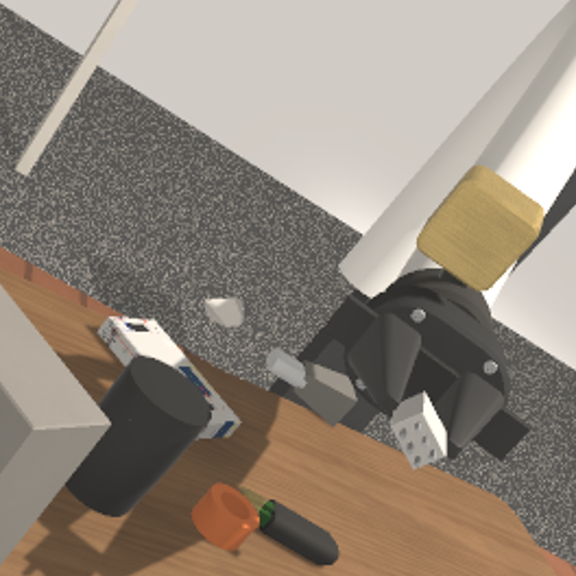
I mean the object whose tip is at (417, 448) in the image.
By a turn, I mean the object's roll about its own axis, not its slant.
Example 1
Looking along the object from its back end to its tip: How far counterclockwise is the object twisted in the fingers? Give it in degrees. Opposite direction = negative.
26
